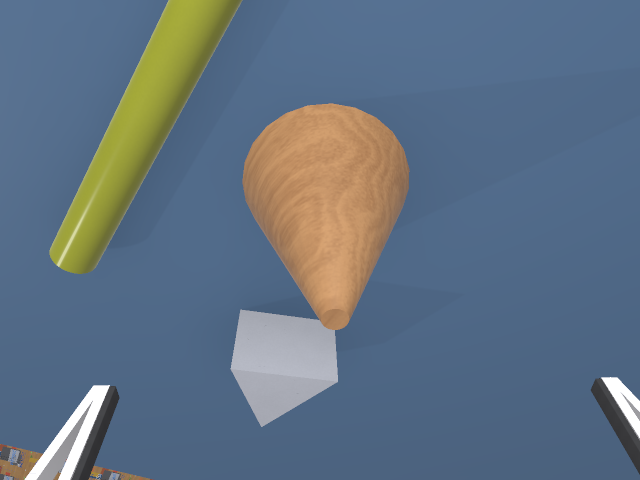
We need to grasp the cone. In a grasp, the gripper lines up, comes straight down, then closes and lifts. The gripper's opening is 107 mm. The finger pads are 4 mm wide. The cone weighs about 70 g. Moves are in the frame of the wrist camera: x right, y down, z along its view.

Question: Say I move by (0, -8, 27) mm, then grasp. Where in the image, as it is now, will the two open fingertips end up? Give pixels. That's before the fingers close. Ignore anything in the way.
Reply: (158, 332) and (541, 327)

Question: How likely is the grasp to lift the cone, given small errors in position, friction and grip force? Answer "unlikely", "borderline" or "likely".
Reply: unlikely

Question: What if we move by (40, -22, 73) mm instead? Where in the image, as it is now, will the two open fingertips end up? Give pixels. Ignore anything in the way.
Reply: (305, 271) and (594, 267)

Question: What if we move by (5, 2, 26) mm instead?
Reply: (173, 370) and (559, 364)

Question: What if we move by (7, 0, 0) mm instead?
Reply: (150, 391) and (624, 383)

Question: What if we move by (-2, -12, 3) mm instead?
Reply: (116, 334) and (578, 327)

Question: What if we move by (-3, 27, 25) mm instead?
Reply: (143, 462) and (533, 455)

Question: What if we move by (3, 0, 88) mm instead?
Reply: (214, 324) and (481, 321)

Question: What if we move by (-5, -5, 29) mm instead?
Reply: (143, 342) and (520, 337)
